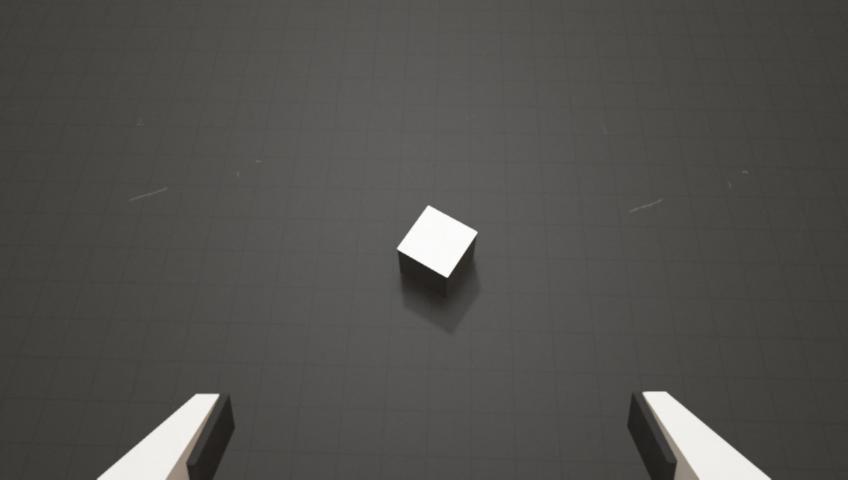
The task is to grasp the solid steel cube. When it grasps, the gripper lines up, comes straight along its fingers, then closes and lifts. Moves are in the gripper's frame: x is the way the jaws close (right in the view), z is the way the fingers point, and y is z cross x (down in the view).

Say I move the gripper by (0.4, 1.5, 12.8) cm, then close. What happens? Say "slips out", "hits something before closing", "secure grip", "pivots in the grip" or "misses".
secure grip
